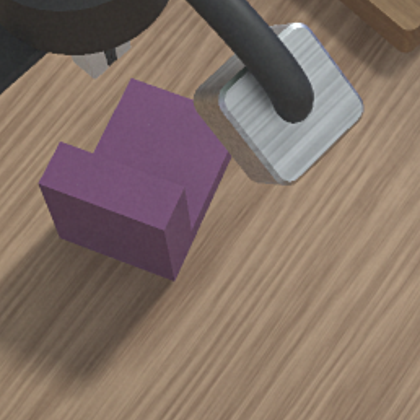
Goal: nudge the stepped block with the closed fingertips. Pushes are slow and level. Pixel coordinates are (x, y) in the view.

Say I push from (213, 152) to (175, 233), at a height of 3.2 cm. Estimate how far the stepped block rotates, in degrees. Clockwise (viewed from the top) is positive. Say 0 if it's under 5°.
35
